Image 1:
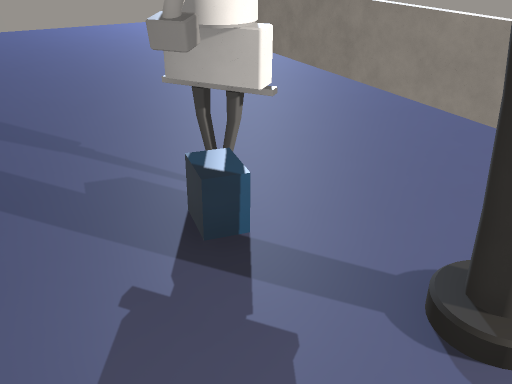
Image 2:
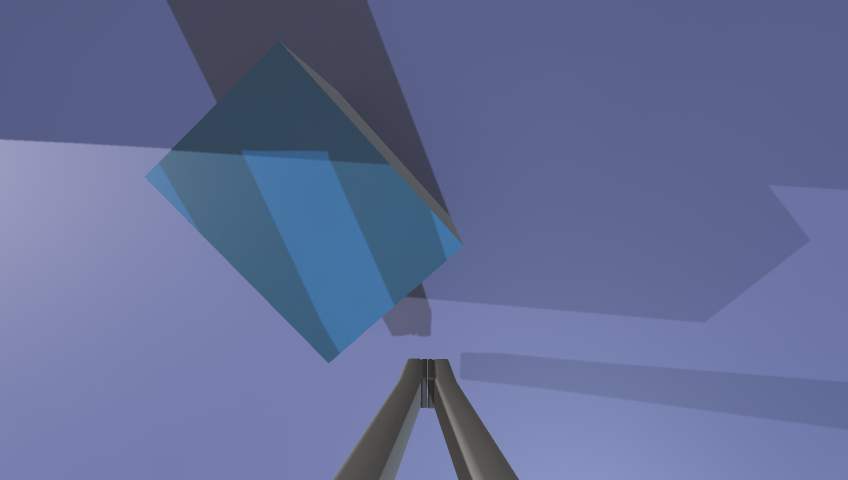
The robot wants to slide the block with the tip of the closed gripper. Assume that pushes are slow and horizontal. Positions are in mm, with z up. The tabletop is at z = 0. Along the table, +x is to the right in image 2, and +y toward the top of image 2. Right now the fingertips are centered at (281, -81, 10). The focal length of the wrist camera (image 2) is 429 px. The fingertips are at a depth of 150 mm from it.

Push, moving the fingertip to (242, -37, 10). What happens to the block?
It slides, and turns clockwise by about 35° (seen from above).

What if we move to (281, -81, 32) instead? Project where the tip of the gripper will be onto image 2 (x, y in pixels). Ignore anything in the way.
(427, 408)

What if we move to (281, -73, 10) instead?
(427, 350)

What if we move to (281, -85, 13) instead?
(427, 387)

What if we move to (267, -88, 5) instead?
(388, 385)

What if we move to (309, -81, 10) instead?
(508, 373)
